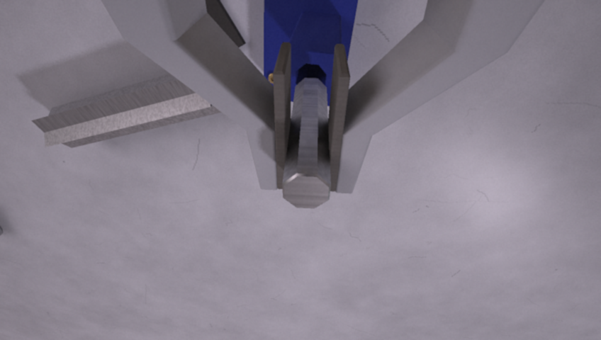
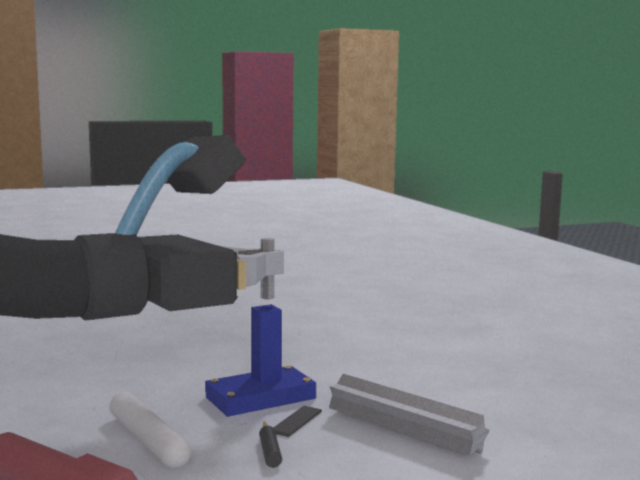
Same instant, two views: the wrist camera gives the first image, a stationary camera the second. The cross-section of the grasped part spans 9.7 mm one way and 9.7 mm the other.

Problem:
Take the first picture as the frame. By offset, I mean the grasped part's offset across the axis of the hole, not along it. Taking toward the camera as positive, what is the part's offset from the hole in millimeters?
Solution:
-1.2 mm
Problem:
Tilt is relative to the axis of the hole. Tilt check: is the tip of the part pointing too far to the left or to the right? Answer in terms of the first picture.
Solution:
left
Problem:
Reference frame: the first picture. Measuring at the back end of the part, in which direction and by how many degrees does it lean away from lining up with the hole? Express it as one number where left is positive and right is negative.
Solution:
-3°
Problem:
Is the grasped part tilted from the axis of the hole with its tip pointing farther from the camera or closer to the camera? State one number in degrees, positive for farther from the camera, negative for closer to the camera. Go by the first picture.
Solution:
-1
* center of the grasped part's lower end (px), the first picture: (310, 92)
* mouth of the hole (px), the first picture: (310, 79)
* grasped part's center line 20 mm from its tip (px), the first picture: (309, 126)
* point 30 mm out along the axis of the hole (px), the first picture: (302, 124)
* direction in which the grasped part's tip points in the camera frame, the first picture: [0.05, -0.64, 0.76]
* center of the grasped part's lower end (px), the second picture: (267, 298)
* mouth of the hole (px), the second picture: (266, 308)
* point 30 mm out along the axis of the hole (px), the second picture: (266, 269)
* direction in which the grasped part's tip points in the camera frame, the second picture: [-0.01, 0.99, 0.13]
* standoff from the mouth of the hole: 7.5 mm
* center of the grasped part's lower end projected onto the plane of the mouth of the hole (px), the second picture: (267, 307)
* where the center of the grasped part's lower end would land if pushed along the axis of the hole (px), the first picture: (312, 82)
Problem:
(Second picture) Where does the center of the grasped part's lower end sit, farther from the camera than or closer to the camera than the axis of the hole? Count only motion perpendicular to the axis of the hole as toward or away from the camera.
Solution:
farther
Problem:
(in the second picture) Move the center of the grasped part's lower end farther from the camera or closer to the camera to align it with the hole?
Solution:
closer
